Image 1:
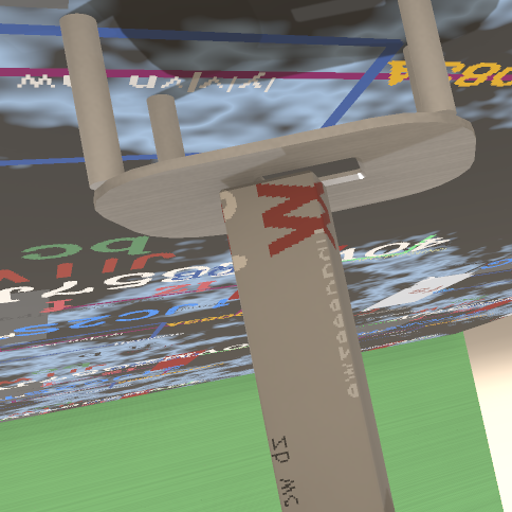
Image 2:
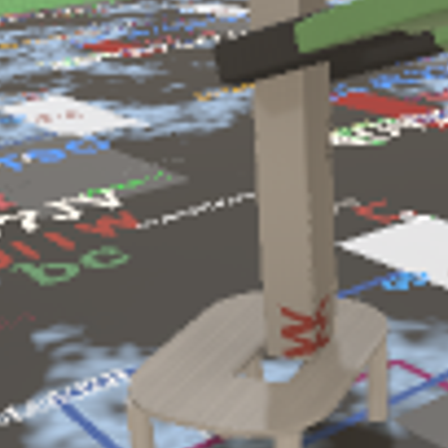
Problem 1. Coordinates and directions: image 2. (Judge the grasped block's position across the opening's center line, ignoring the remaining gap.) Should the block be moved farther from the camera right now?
No

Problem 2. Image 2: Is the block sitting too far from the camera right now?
Yes

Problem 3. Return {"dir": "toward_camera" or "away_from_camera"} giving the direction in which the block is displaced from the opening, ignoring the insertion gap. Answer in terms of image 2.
{"dir": "away_from_camera"}

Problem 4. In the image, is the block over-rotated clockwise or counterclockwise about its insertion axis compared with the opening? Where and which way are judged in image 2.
counterclockwise

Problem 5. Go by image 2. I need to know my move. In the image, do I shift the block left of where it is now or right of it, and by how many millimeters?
Left of it, 6 mm

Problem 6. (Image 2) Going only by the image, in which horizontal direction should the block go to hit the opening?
Leftward

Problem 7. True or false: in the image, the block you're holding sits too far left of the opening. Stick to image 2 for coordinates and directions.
False
